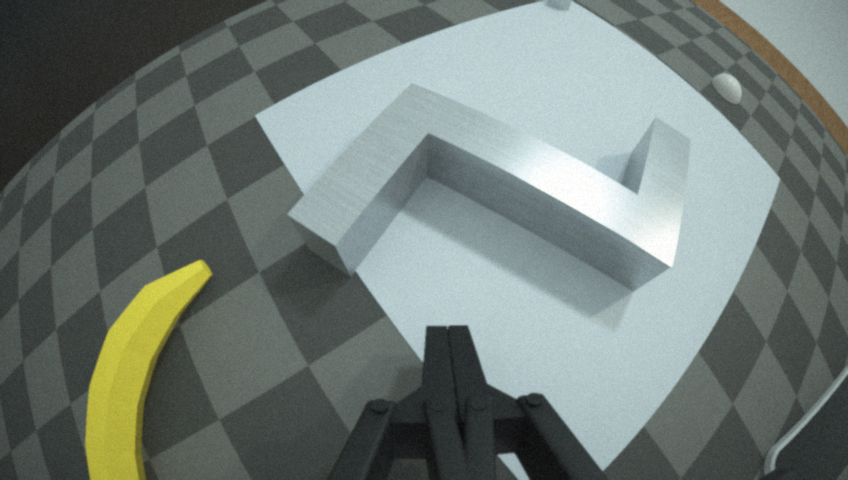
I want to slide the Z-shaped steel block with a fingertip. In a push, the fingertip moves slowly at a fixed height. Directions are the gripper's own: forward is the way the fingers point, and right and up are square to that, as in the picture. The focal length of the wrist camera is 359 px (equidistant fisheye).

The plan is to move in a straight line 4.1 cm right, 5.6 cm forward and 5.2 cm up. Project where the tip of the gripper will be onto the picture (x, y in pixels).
(527, 173)

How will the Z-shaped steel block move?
It slides along with almost no turn.

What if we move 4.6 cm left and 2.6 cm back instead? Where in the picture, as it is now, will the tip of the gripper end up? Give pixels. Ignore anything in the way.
(304, 392)

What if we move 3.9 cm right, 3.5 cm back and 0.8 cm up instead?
(588, 385)
